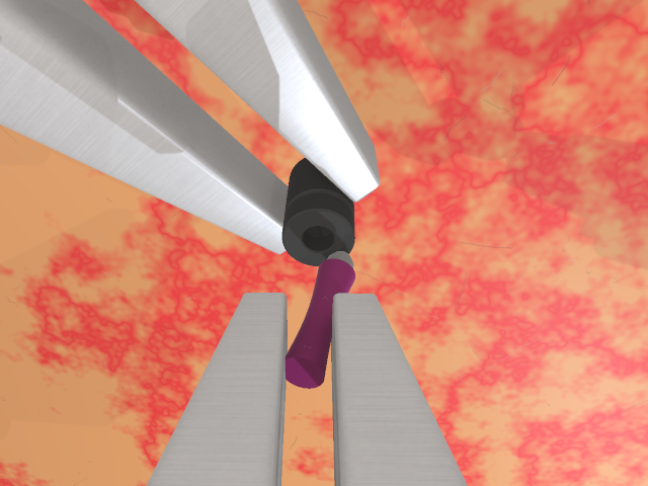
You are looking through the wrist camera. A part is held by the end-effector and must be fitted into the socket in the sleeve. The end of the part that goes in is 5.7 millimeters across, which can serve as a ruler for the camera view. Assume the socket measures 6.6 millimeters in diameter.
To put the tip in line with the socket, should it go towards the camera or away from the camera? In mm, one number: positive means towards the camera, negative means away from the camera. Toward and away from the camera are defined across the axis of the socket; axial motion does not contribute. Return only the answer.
4.4

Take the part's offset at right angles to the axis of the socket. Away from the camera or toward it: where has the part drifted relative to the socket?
Away from it

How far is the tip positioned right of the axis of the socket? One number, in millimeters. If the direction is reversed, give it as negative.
5.1

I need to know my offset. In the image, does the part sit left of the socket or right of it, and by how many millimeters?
Right of it, 5.1 mm

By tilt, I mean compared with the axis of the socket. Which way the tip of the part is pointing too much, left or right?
It points too much to the right.
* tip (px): (342, 258)
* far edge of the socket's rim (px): (318, 252)
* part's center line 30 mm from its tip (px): (304, 366)
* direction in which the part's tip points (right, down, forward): [0.25, -0.60, 0.76]
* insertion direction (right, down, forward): [0.03, -0.62, 0.79]
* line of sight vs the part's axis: 41°

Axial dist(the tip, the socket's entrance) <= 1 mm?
yes
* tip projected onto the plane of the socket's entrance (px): (342, 256)
